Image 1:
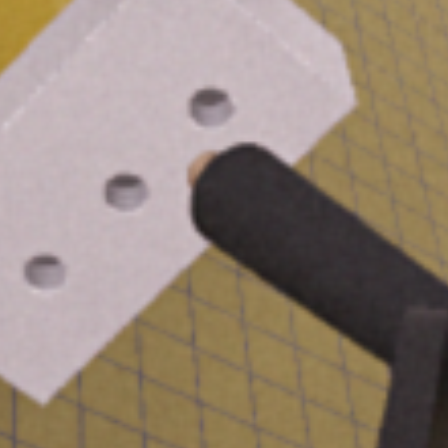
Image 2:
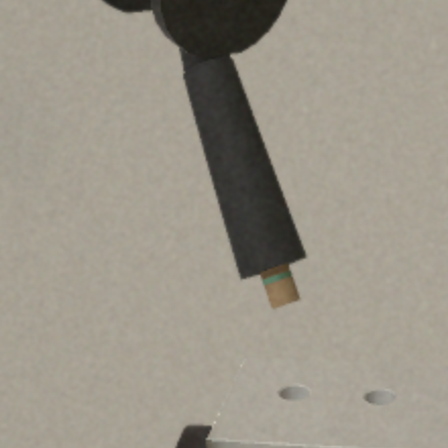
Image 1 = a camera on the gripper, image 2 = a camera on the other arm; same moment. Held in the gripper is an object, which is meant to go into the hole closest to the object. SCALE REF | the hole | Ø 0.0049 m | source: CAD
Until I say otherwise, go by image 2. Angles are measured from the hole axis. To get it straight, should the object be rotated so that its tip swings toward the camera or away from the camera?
Away from the camera

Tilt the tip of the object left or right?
Left

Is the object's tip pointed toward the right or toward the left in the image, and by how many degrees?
Toward the right, 16.3°

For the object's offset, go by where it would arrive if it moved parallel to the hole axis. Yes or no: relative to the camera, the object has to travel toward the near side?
No

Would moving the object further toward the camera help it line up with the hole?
No

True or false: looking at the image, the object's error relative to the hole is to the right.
False

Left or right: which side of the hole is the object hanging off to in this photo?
left
